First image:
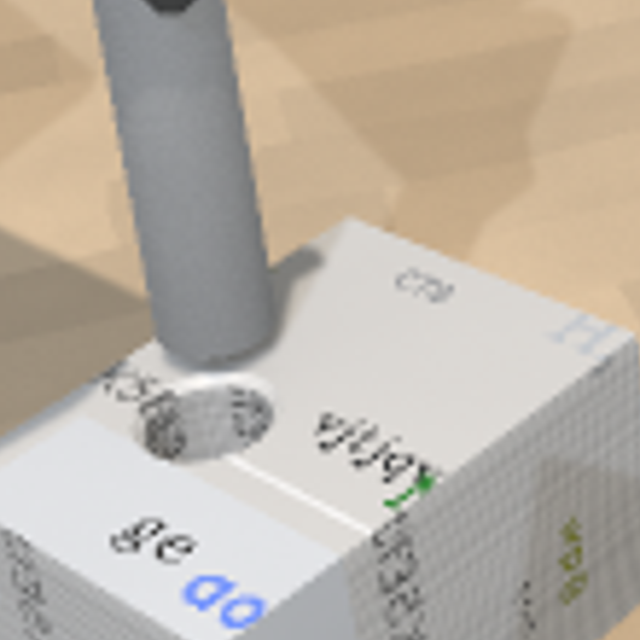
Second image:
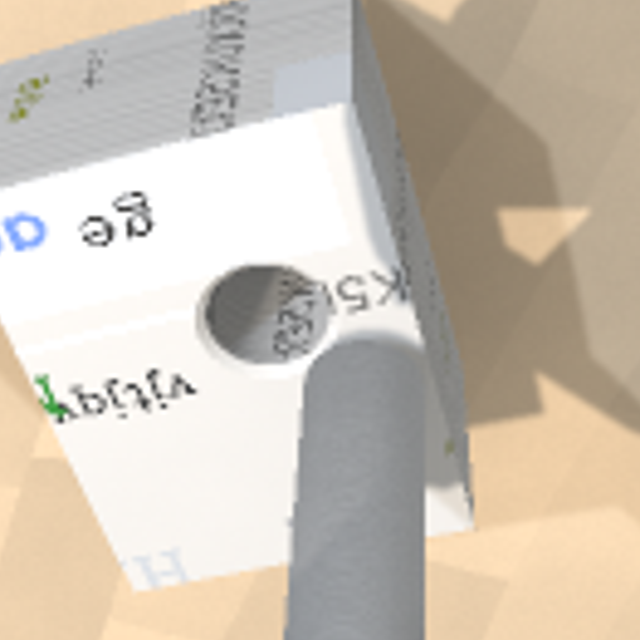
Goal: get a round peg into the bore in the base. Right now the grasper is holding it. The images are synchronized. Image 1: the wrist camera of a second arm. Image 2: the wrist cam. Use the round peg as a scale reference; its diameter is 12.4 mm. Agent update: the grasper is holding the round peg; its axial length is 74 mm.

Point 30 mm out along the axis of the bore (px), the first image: (153, 143)
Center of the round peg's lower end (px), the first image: (216, 322)
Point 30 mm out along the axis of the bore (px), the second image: (254, 525)
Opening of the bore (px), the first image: (206, 415)
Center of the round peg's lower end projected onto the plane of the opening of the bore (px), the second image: (363, 371)

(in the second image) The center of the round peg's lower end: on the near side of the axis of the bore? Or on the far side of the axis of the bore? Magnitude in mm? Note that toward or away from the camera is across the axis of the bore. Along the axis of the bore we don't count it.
Far side, 6 mm

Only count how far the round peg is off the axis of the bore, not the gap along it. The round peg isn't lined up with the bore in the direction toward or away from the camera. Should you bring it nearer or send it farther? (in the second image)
Nearer
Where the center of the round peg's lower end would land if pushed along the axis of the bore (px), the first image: (220, 346)
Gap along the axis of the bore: 3 mm
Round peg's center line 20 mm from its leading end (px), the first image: (185, 150)
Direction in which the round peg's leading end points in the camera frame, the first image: [0.12, 0.92, 0.37]
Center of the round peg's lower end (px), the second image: (363, 388)
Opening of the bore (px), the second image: (266, 321)
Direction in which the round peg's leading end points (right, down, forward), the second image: [0.03, -0.77, 0.64]
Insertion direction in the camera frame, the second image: [0.00, -0.77, 0.64]
